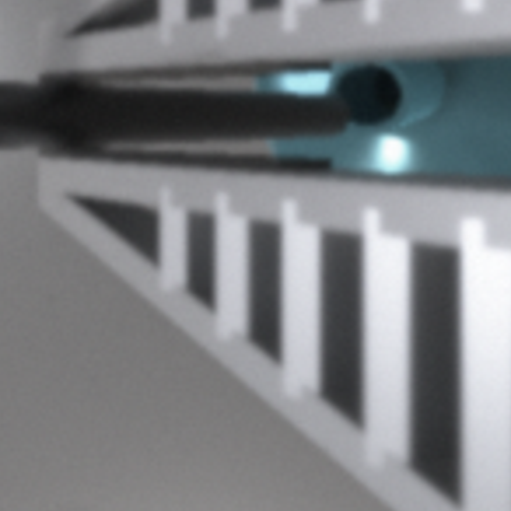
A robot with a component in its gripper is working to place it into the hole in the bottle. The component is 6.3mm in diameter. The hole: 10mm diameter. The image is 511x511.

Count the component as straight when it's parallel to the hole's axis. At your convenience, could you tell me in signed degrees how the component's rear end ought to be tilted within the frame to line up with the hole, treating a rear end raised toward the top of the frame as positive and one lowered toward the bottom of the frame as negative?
-4°

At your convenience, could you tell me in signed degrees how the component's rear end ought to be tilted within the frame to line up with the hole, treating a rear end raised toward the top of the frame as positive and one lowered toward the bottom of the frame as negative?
-4°

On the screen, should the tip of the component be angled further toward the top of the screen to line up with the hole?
Yes

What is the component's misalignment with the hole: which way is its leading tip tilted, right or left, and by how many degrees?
Right, 7 degrees

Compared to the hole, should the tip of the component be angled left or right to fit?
Left.

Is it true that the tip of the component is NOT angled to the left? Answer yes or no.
yes

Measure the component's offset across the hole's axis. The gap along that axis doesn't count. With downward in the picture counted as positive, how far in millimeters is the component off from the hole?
+1.4 mm

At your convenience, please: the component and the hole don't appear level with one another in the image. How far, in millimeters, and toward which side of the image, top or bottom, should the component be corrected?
Toward the top, 1.4 mm
